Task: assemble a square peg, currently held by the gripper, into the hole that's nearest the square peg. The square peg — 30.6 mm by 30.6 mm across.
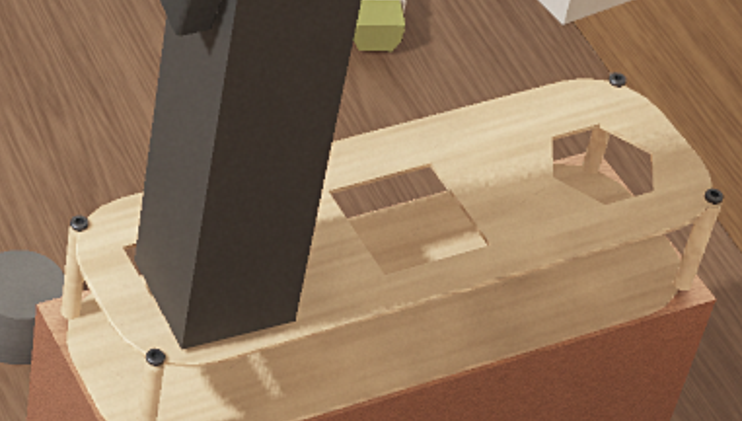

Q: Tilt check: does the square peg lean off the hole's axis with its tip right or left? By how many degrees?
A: 0°
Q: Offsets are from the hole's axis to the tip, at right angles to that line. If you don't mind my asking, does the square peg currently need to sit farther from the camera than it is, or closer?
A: farther
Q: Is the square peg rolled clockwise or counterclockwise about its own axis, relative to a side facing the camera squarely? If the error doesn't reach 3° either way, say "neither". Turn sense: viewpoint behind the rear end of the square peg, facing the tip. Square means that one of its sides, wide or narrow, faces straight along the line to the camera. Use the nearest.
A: Counterclockwise
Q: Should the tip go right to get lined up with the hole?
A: No
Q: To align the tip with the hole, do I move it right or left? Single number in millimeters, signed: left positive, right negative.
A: 3.2
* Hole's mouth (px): (203, 274)
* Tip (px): (214, 290)
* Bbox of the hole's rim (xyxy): [122, 217, 285, 335]
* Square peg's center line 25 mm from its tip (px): (225, 222)
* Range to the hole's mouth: 60.9 cm
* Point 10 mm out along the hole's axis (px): (207, 247)
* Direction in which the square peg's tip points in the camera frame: [-0.05, 0.73, 0.68]
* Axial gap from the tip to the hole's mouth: 1.7 mm
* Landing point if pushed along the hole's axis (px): (213, 294)
